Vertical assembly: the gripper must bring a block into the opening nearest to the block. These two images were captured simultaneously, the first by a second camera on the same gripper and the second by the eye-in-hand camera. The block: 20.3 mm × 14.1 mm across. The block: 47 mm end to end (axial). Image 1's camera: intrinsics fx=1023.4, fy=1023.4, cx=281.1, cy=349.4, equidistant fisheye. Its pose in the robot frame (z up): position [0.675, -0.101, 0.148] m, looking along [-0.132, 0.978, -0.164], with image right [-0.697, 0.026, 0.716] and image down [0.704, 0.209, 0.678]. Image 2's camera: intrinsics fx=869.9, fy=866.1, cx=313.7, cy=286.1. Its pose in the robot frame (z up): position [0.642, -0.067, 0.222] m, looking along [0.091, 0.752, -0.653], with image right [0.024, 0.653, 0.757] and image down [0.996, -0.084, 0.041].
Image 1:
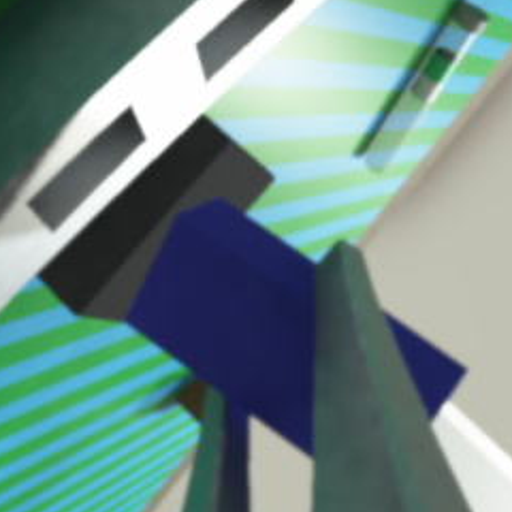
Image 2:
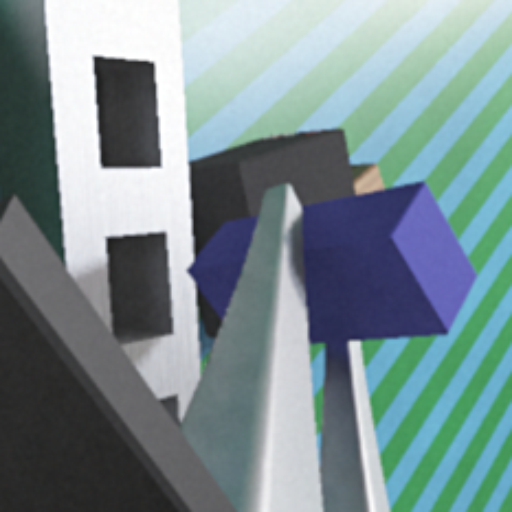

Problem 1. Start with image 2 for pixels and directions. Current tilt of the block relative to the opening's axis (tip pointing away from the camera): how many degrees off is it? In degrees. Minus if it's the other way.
1
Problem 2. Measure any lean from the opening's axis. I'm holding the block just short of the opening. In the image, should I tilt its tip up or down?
Up
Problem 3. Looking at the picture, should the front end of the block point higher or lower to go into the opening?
higher
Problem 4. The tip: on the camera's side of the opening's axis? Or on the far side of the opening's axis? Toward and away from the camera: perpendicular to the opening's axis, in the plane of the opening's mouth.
far side
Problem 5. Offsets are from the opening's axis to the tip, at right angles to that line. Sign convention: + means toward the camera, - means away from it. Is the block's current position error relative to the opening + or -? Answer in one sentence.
The error is -.
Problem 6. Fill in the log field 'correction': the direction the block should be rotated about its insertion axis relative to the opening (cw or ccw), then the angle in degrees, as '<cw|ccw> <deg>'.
cw 35
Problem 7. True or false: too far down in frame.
False
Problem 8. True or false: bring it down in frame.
True
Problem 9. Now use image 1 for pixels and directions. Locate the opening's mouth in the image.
(90, 169)
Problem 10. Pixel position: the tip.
(171, 257)
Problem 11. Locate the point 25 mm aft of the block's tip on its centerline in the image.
(302, 350)
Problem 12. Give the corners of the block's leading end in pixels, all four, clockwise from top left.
(176, 212), (219, 195), (166, 297), (122, 321)
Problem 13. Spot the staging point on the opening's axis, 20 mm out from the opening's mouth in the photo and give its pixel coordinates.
(182, 257)
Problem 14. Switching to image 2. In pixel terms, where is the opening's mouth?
(140, 287)
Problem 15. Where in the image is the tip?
(233, 286)
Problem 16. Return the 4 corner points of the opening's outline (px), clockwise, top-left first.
(104, 236), (167, 230), (174, 334), (112, 346)
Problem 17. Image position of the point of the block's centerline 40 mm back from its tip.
(401, 262)
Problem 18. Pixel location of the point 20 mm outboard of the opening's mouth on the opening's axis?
(210, 291)
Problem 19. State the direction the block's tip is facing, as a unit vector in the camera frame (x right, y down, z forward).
[-0.74, 0.09, 0.66]
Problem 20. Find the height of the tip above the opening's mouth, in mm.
15.7 mm
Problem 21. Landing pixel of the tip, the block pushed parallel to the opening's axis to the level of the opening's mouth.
(180, 282)
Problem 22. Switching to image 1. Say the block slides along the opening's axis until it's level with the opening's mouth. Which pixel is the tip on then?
(103, 193)
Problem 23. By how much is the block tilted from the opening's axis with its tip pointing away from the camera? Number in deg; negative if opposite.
-1
